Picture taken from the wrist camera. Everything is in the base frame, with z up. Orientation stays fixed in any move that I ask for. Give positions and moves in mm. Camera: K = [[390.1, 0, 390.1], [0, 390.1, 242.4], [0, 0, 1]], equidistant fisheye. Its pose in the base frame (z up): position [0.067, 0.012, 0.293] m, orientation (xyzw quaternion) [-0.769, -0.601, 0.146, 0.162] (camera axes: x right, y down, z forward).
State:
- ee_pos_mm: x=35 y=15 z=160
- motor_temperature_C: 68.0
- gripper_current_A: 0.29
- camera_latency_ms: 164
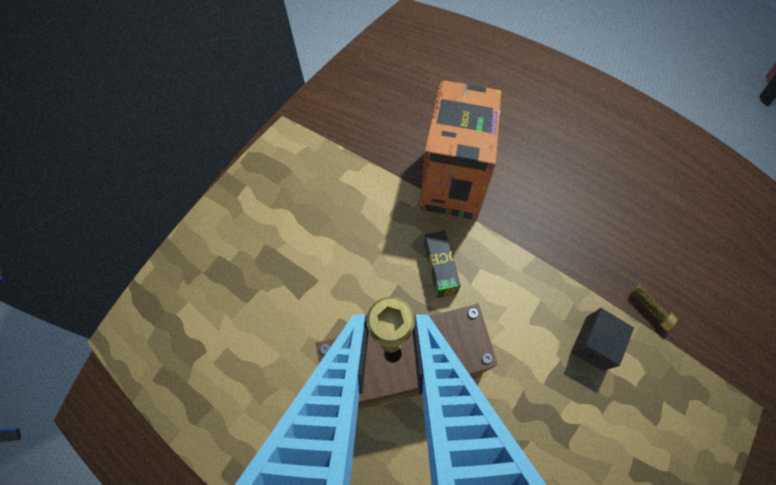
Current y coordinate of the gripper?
15 mm
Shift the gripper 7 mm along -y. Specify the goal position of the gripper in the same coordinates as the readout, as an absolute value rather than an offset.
x=35 y=8 z=160
